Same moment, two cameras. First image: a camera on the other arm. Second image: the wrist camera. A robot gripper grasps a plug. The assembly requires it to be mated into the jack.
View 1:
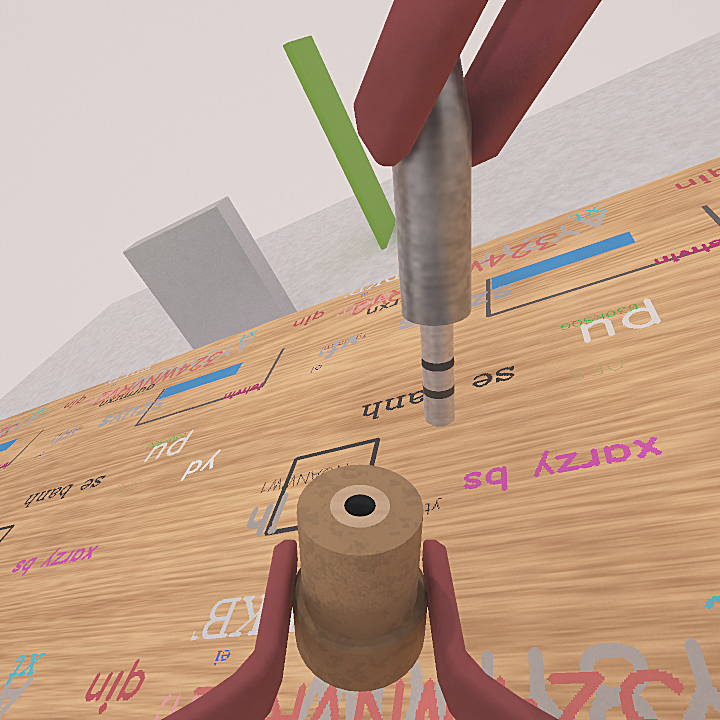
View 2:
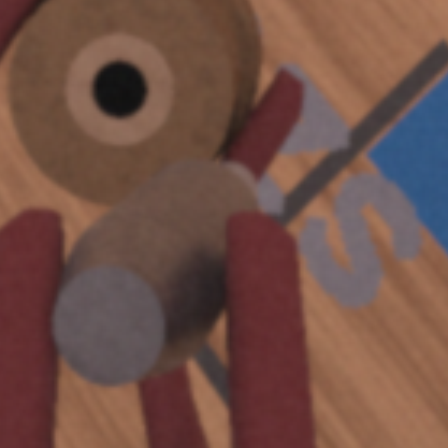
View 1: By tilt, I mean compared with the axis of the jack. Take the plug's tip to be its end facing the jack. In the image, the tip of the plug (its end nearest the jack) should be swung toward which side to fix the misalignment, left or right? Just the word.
left

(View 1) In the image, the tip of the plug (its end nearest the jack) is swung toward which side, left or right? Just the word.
right

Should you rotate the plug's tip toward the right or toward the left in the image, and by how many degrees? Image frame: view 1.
Toward the left, 6°

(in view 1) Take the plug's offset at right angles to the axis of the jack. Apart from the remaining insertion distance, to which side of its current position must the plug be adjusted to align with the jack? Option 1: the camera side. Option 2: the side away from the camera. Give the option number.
1

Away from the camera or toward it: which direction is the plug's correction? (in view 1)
Toward the camera.

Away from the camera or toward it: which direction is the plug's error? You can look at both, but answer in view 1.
Away from the camera.

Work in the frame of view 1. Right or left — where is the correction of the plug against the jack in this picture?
Left

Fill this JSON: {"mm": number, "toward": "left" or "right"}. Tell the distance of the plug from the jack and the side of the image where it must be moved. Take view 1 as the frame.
{"mm": 9.1, "toward": "left"}
